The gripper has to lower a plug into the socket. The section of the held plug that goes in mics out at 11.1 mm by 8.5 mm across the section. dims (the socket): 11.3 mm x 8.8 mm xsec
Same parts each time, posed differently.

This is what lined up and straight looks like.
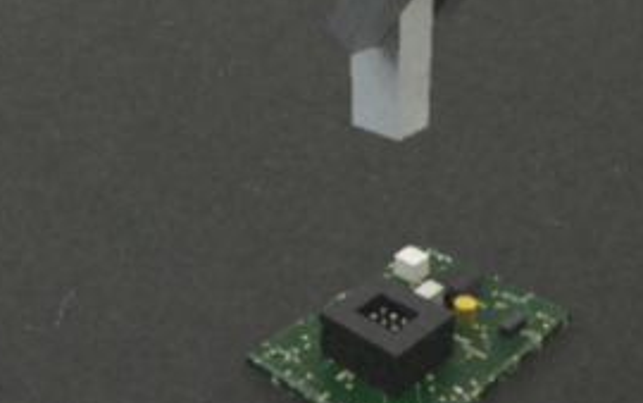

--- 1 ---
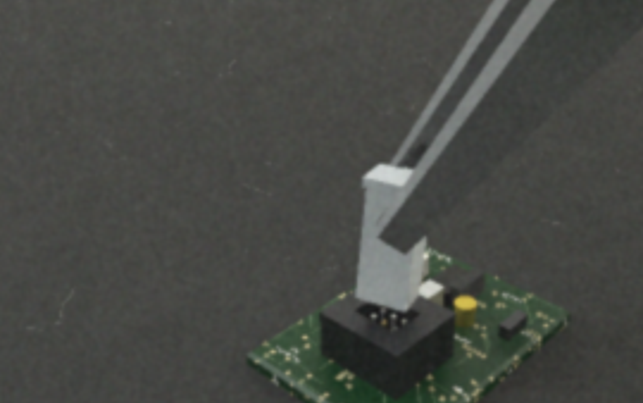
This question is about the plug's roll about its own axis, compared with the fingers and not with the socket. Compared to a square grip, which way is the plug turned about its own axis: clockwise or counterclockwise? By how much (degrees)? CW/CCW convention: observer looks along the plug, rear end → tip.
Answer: Clockwise, 18°

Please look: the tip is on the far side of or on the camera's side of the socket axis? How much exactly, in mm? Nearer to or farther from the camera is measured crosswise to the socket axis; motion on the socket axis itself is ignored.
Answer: Far side, 0.1 mm

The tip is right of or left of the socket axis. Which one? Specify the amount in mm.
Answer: 0.0 mm

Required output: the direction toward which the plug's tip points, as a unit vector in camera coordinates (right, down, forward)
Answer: [-0.08, 0.90, 0.42]

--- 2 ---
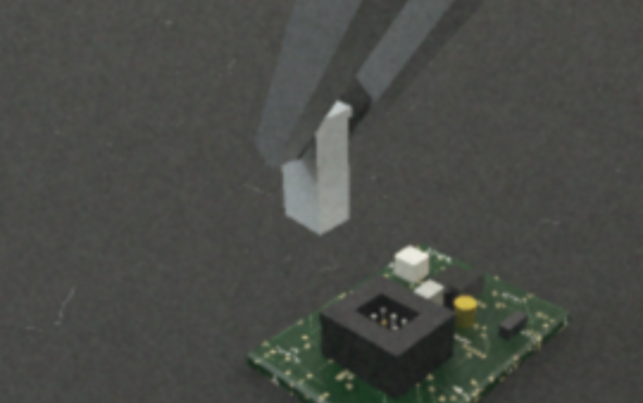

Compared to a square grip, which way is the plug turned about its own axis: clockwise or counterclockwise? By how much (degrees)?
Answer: 0°

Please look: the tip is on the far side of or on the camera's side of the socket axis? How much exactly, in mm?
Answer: Far side, 13.9 mm

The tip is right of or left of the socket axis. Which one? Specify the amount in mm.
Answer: Left, 14.8 mm

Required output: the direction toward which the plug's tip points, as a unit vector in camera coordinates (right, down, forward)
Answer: [0.02, 0.81, 0.58]

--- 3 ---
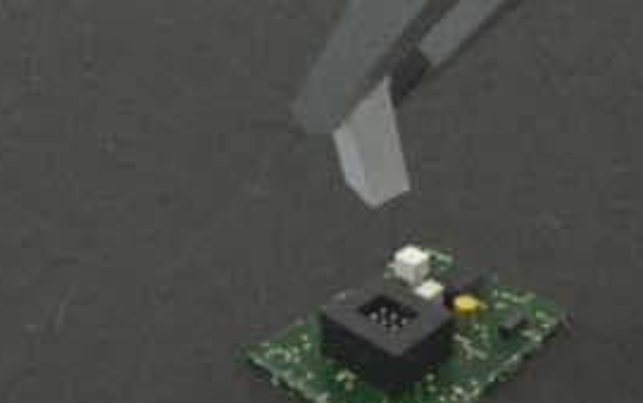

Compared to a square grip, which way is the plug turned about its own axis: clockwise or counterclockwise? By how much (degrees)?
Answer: Clockwise, 26°

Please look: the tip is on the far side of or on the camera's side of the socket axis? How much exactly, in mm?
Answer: Far side, 5.5 mm

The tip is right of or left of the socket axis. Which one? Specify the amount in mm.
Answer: Left, 2.3 mm

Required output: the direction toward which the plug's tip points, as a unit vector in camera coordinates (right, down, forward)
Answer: [0.21, 0.72, 0.66]

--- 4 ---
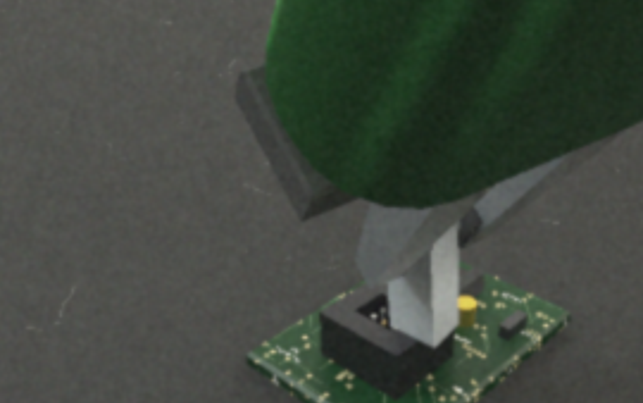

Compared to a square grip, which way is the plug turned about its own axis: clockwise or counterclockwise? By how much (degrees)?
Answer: Counterclockwise, 18°

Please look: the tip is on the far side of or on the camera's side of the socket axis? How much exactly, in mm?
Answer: Camera's side, 5.0 mm

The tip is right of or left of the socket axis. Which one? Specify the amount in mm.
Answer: Right, 7.8 mm

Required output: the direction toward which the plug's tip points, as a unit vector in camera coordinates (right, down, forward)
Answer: [0.09, 0.81, 0.59]

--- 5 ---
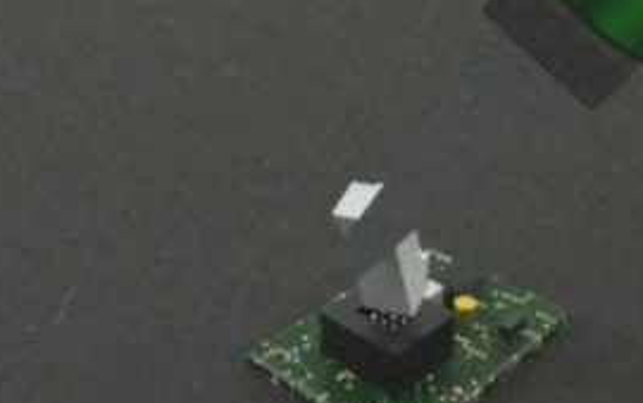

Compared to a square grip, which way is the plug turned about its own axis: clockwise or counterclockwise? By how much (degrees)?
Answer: Clockwise, 1°

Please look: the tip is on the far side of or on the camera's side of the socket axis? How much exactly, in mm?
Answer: Camera's side, 0.6 mm

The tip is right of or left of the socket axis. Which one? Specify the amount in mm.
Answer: Right, 1.9 mm

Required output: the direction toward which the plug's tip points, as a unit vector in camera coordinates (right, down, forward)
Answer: [0.21, 0.70, 0.68]

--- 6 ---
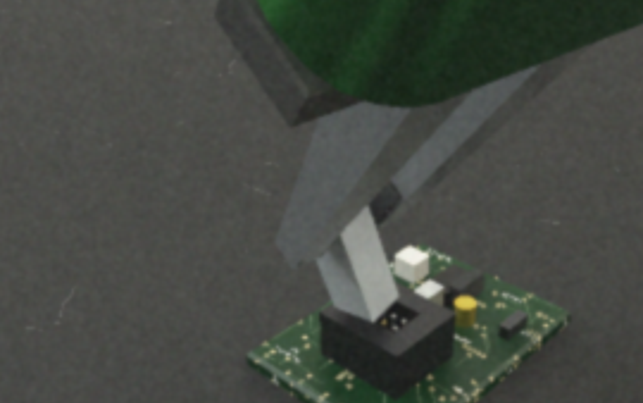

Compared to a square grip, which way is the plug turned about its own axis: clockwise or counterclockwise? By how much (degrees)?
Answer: Counterclockwise, 5°

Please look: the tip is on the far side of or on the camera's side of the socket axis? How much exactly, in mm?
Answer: Camera's side, 0.5 mm

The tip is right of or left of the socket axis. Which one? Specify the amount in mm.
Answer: Left, 4.3 mm

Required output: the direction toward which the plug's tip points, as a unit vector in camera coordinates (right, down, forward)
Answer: [0.29, 0.78, 0.56]

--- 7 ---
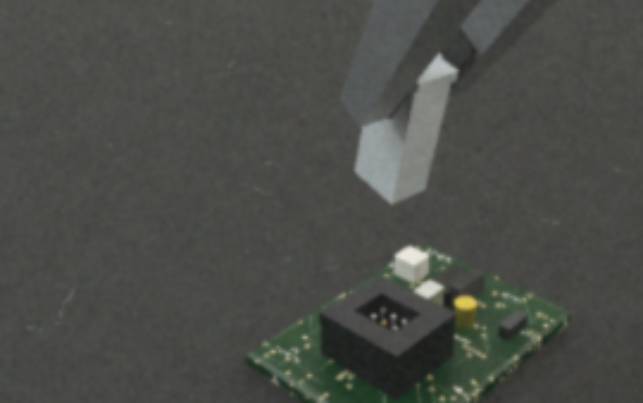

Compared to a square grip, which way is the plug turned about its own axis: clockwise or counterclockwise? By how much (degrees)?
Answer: 0°

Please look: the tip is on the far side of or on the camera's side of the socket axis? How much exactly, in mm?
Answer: Far side, 0.1 mm

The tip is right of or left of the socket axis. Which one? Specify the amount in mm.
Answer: Right, 0.1 mm

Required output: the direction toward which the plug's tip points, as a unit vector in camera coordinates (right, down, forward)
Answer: [-0.13, 0.73, 0.67]
